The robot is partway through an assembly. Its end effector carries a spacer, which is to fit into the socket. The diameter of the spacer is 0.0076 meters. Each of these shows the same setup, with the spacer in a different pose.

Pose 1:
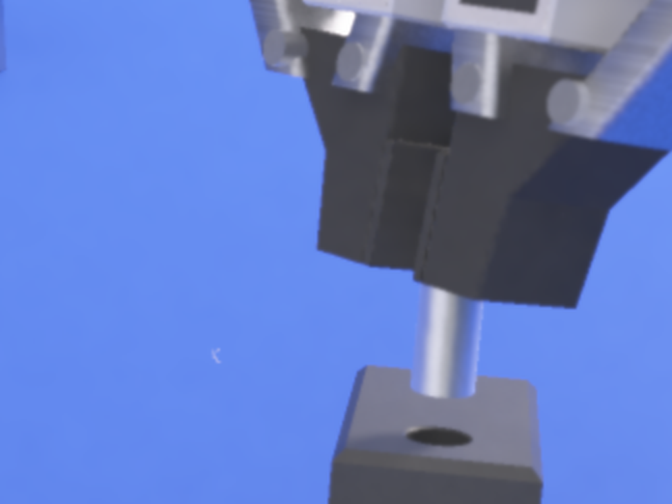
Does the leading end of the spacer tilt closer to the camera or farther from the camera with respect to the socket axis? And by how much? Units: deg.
0°

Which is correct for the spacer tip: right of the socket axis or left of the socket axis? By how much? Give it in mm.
0 mm

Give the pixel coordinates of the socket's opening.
(437, 436)

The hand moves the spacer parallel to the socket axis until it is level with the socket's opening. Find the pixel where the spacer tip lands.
(437, 436)

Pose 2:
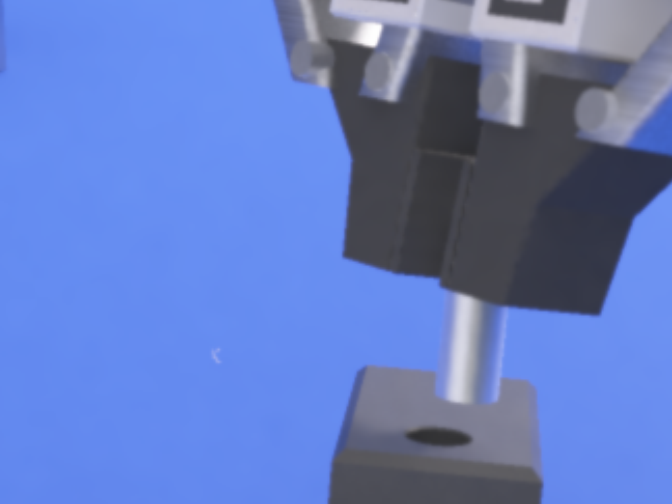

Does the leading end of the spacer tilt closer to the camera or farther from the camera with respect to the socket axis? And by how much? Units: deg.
closer, 1°

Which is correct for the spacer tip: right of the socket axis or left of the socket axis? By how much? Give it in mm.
right, 3 mm

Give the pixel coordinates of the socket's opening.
(437, 436)

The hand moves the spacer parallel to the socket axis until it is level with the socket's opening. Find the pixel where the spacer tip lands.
(462, 431)

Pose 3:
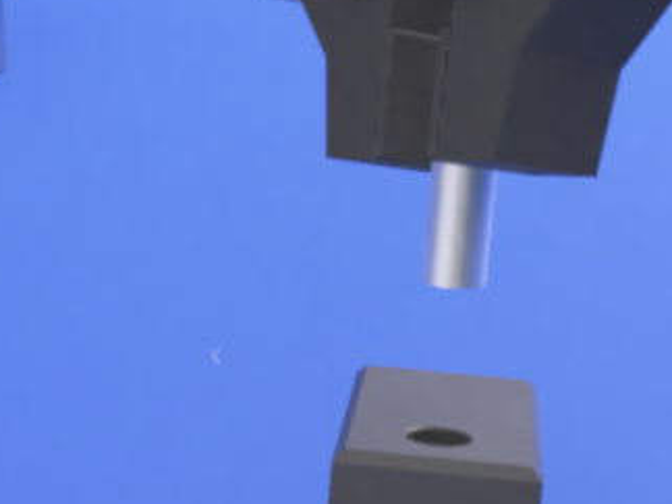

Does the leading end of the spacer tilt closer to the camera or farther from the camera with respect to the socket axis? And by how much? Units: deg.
0°

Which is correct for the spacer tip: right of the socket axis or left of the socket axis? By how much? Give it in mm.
0 mm

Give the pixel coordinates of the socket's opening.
(437, 436)

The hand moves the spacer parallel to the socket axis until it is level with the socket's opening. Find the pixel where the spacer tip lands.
(438, 436)

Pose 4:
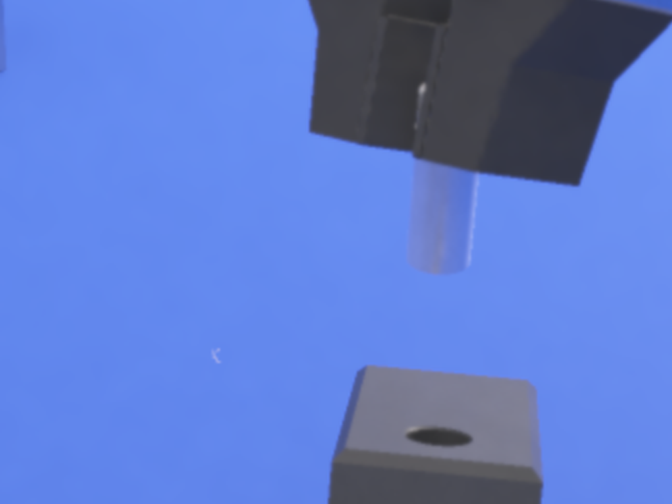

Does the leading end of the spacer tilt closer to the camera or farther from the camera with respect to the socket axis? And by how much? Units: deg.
farther, 16°

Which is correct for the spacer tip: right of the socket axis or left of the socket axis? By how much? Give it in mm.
left, 2 mm

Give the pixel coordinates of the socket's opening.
(437, 436)

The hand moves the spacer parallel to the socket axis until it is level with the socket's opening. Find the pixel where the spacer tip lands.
(422, 428)

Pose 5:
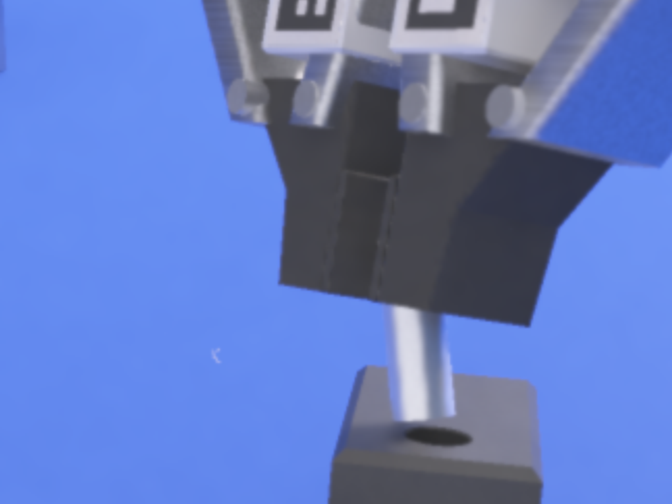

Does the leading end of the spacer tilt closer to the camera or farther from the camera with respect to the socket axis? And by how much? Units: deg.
closer, 11°

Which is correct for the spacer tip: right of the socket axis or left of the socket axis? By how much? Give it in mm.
left, 2 mm

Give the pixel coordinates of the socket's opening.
(437, 436)

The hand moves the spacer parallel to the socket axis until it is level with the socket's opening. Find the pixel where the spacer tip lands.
(422, 430)

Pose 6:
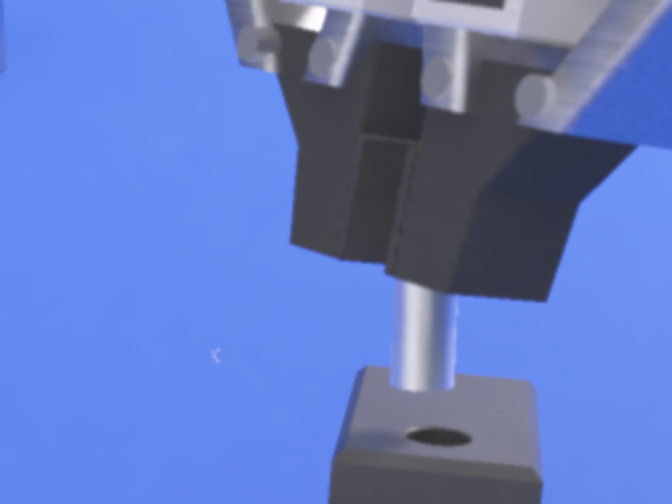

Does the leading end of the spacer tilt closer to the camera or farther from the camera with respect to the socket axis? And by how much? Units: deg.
closer, 2°

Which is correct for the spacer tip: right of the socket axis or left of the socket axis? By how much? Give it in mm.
left, 2 mm

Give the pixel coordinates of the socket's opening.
(437, 436)

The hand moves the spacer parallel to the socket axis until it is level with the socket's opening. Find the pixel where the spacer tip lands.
(417, 433)

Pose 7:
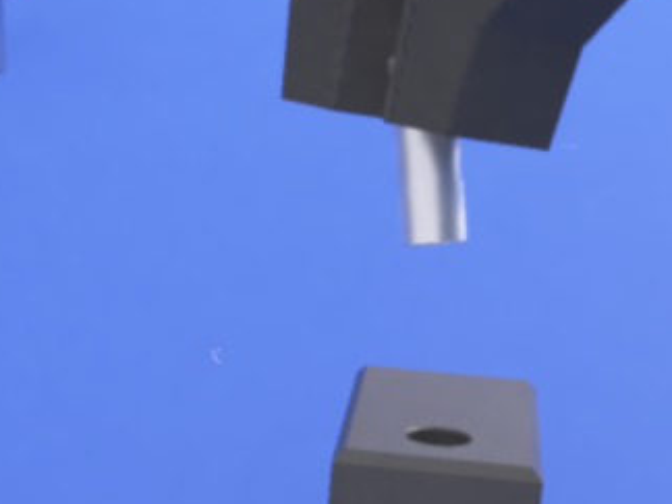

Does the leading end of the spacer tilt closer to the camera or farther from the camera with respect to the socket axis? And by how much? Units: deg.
closer, 12°

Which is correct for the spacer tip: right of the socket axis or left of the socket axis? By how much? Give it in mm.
left, 3 mm

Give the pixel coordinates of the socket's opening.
(437, 436)

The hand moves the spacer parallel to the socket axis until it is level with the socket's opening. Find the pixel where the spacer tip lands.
(415, 441)

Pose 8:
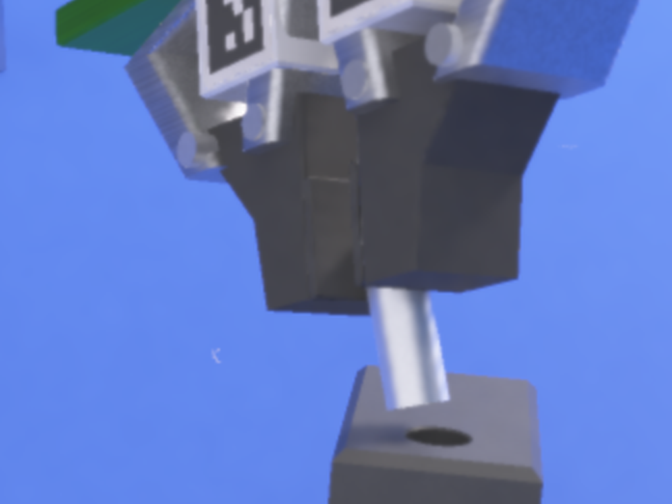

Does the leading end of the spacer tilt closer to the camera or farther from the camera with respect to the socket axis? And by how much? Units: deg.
closer, 16°

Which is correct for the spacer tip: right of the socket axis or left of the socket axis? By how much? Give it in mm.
left, 3 mm

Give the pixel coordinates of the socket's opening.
(437, 436)

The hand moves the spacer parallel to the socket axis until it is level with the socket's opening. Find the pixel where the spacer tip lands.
(415, 430)
